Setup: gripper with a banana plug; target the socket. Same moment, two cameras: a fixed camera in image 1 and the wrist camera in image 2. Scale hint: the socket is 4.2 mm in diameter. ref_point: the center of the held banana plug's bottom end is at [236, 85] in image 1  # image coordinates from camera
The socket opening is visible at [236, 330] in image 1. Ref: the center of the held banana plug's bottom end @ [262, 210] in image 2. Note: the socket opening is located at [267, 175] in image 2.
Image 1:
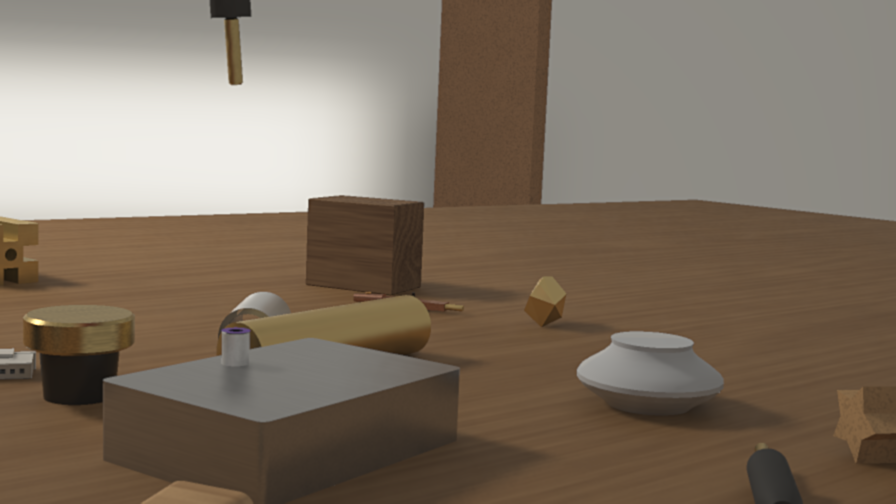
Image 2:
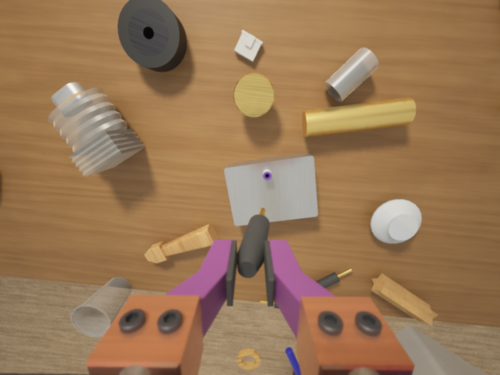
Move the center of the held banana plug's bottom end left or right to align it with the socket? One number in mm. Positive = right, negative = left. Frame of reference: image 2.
4

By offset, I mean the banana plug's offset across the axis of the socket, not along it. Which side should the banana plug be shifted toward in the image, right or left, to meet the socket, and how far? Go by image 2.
Right, 4 mm

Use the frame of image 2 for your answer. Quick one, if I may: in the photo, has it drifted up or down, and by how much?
Down, 4 mm

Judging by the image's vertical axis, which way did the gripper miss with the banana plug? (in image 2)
Down

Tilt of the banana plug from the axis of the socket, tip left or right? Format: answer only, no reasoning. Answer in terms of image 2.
right

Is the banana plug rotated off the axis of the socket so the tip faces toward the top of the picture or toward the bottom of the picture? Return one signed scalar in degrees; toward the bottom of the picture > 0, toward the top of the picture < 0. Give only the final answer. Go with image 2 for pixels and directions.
0
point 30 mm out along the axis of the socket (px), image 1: [238, 225]
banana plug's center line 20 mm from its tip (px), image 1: [230, 9]
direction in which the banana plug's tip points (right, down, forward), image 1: [0.03, 0.98, 0.20]
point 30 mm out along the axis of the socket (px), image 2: [268, 185]
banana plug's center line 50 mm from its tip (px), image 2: [249, 261]
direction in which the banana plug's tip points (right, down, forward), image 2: [0.16, -0.29, 0.94]
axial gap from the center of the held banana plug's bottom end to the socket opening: 69 mm
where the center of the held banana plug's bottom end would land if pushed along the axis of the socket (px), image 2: [262, 179]
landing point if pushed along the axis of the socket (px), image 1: [231, 334]
